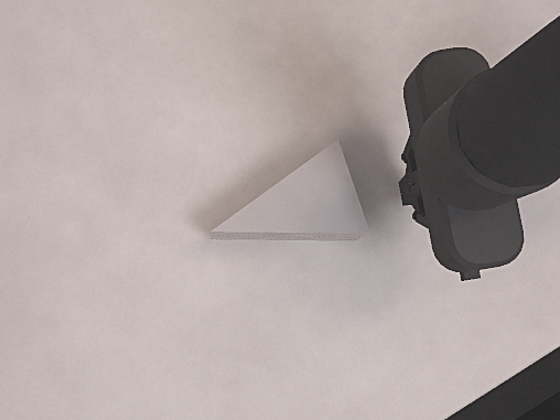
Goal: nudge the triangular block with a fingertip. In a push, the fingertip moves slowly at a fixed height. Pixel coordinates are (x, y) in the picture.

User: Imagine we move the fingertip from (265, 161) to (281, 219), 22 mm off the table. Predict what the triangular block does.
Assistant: It slides, and turns counterclockwise by about 40° (seen from above).
